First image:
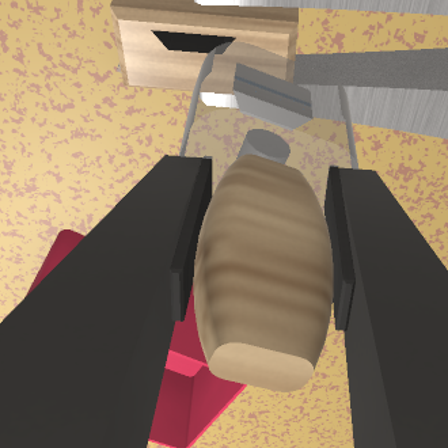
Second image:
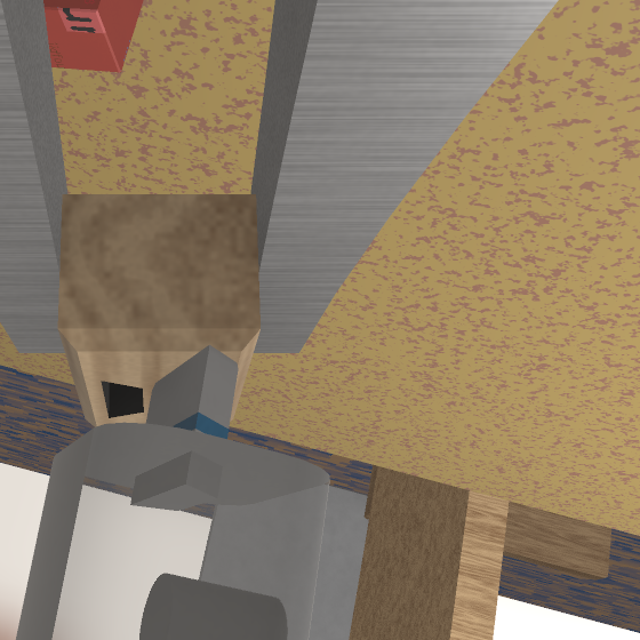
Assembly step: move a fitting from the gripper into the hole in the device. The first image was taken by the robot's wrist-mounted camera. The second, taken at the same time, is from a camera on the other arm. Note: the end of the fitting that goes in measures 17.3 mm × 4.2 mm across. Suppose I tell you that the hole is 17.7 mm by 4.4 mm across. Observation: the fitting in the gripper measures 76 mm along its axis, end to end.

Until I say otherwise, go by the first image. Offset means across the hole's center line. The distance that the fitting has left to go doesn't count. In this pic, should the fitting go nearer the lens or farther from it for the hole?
Nearer
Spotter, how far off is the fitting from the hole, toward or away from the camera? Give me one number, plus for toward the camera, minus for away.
-5.9 mm
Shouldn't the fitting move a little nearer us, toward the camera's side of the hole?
Yes
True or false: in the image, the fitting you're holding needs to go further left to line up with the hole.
True
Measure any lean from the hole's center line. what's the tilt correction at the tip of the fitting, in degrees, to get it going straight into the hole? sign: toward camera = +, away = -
+10°
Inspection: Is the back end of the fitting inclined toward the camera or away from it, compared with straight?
The back end is inclined 10° toward the camera.
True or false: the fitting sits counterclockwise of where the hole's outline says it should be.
False.
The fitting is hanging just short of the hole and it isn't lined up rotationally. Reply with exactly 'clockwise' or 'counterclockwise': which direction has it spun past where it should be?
clockwise
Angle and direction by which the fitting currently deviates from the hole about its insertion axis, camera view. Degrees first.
18° clockwise
